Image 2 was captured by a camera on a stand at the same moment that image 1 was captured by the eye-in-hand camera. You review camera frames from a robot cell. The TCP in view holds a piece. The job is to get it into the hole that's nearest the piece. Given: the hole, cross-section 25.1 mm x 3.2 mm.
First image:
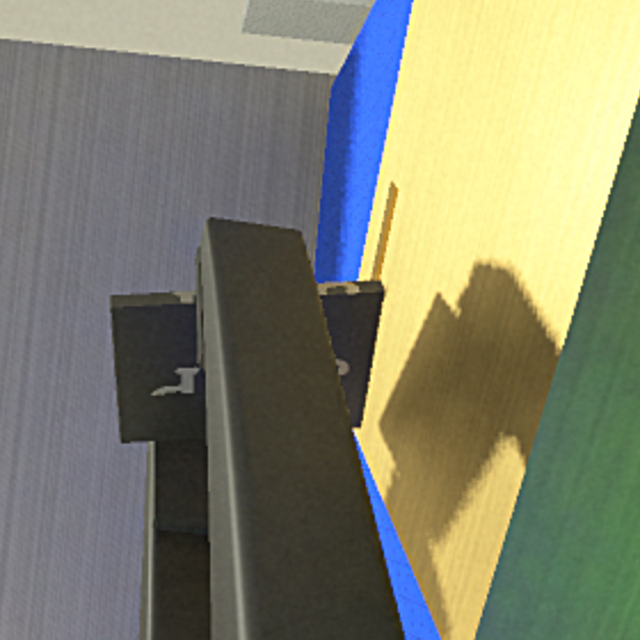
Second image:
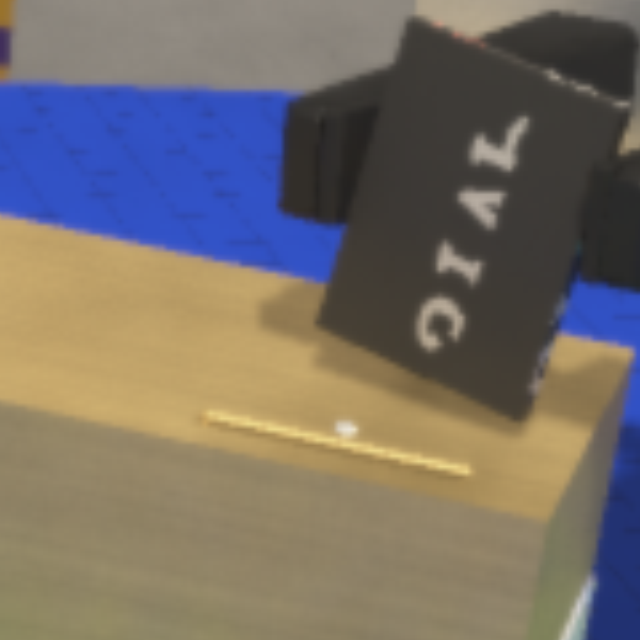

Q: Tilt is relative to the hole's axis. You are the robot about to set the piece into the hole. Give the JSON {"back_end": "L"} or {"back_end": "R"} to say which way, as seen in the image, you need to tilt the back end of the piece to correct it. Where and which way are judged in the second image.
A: {"back_end": "L"}
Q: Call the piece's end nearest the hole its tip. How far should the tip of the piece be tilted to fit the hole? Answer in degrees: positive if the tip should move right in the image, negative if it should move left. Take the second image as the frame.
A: +8°
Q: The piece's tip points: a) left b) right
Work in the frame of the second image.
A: a
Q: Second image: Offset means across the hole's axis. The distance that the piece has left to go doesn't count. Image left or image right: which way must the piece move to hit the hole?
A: Image left
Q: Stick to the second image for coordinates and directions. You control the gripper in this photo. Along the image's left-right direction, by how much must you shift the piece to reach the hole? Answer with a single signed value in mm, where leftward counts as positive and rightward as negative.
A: +7.0 mm
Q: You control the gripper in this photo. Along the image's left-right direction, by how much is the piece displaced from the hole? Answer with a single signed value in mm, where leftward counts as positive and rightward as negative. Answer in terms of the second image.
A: -7.0 mm
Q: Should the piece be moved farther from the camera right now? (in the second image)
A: No
